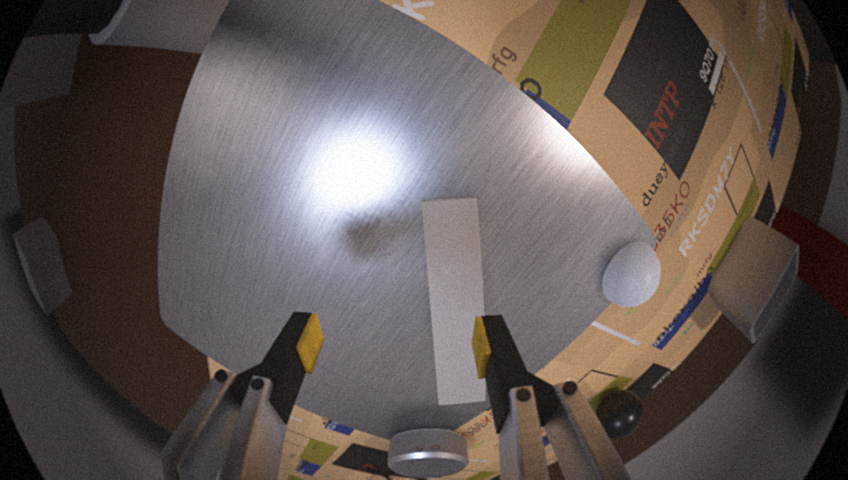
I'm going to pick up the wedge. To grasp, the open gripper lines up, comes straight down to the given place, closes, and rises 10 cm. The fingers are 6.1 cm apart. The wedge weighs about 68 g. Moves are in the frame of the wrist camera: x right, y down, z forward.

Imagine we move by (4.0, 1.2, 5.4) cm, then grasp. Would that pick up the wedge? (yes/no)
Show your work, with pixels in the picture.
Open fingertips: (420, 321) and (520, 318)
Their height above the table: 1.3 cm
Way in: clear.
The fingers overlap it by 2.1 cm from their tips.
Width at the pads: 2.7 cm
Once gripped, the pads press on it head-on.
Weight: about 68 g
Center of mass: (456, 324), 0.1 cm horizontally from the middle of where it's gripped
The pads can hold that.
Answer: yes

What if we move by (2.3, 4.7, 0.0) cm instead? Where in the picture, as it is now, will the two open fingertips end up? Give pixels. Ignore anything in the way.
(381, 425) and (515, 419)

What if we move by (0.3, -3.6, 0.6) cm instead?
(330, 239) and (480, 239)

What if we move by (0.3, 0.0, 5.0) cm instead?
(355, 301) and (462, 302)

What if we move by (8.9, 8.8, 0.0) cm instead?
(513, 475) and (608, 450)

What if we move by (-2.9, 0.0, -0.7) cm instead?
(252, 324) and (396, 336)

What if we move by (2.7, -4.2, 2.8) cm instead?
(392, 226) and (517, 227)

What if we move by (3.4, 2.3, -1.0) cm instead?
(403, 394) and (554, 383)

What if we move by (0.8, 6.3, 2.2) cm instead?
(362, 422) and (474, 422)
